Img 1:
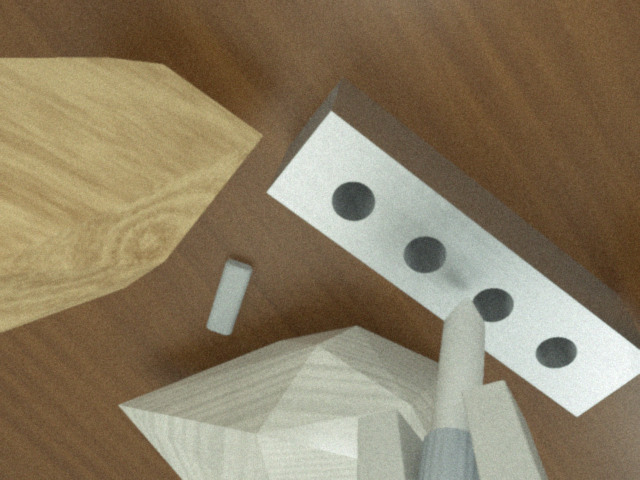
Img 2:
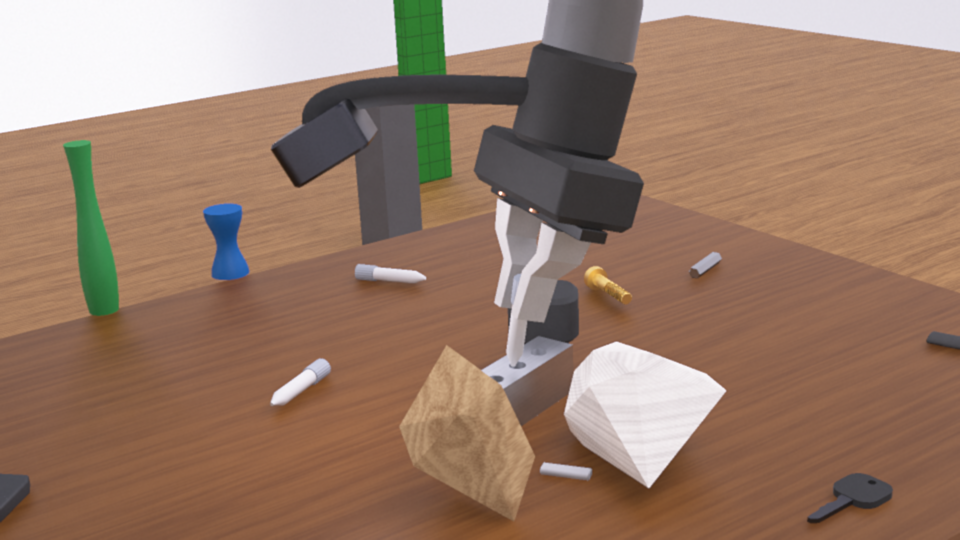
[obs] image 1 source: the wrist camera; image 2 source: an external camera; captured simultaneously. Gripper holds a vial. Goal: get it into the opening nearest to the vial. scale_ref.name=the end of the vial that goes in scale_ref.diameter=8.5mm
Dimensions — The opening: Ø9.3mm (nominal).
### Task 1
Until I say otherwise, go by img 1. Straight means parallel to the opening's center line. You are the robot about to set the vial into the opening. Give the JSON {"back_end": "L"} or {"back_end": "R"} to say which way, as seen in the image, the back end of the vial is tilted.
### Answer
{"back_end": "L"}
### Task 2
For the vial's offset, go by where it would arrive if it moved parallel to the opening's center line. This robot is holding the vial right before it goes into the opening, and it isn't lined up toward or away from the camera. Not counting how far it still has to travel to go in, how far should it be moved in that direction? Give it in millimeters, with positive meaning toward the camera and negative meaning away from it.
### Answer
-4.0 mm
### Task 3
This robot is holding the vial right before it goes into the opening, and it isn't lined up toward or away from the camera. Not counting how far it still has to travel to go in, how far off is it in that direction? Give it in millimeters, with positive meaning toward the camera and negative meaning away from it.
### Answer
+4.0 mm
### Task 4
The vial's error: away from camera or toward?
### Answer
Toward the camera.
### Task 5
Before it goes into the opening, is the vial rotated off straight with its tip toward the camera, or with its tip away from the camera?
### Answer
It's rotated with its tip toward the camera.
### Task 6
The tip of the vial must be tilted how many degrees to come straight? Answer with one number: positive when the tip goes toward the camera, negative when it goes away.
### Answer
-6.3°
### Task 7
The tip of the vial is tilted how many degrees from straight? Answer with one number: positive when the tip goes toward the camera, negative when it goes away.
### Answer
+6.3°
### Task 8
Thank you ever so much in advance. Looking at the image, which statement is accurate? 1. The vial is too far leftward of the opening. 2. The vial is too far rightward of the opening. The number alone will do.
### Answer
1
